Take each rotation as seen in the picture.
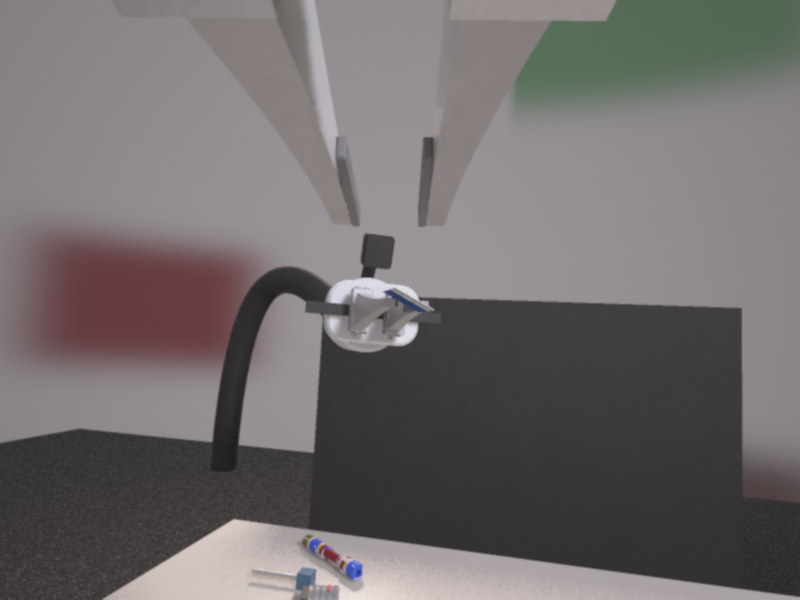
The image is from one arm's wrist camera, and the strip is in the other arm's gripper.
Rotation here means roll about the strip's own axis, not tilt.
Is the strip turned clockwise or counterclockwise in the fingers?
Clockwise

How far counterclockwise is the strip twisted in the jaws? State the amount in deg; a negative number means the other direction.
-23

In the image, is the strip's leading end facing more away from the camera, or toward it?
Toward
